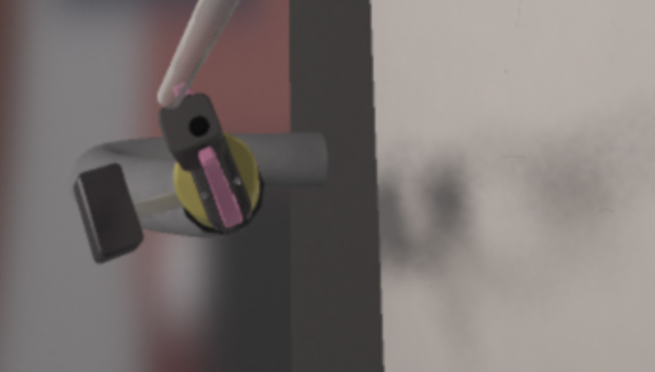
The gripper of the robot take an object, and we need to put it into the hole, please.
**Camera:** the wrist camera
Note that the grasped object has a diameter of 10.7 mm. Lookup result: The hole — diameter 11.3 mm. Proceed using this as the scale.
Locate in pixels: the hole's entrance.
[199, 126]
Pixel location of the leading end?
[169, 96]
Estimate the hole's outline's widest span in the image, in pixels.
22
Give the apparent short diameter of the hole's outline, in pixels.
21
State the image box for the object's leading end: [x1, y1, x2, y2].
[157, 84, 182, 108]
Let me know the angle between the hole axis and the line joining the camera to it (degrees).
14.7
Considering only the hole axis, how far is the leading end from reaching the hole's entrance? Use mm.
Unclear from nearly end-on: about 40 to 73 mm. A side view would help.
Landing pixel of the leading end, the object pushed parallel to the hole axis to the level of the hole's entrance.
[185, 128]
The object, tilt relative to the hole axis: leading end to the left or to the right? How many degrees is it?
15.9° left
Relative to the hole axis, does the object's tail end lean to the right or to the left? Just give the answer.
right
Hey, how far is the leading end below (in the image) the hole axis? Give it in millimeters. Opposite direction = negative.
1.3
